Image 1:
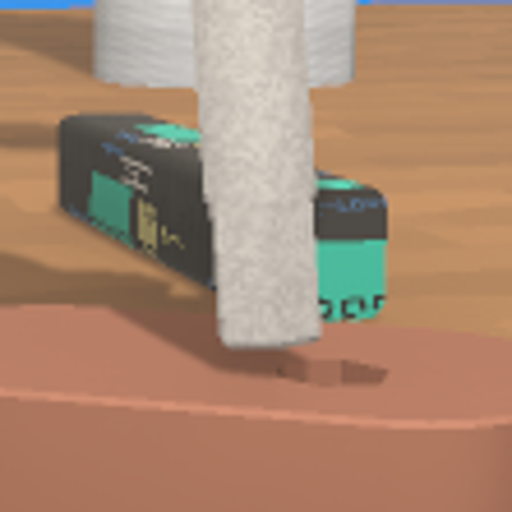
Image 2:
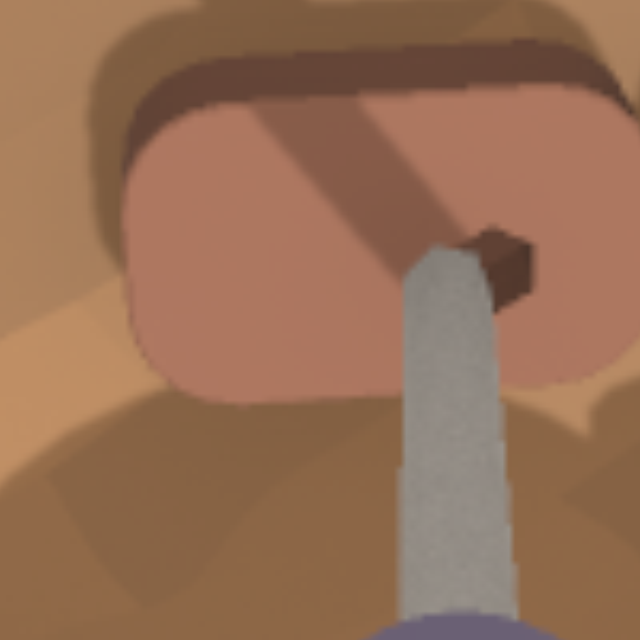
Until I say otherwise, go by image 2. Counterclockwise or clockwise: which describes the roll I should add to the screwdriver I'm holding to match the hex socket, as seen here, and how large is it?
Clockwise, 18°.
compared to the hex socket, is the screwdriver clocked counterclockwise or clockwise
counterclockwise
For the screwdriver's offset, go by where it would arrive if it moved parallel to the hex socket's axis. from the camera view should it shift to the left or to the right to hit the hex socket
to the right
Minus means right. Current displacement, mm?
4.2 mm
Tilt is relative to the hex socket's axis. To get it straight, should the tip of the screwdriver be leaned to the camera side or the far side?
Lean it 4° to the camera side.
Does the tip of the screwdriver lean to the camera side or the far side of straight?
It leans to the far side, by 4°.
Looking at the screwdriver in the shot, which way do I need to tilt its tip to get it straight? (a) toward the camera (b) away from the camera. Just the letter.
a
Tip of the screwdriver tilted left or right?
Right
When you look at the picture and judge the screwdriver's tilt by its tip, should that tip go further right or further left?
The tip should go further left.
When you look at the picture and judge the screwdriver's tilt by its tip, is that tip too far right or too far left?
The tip is too far right.
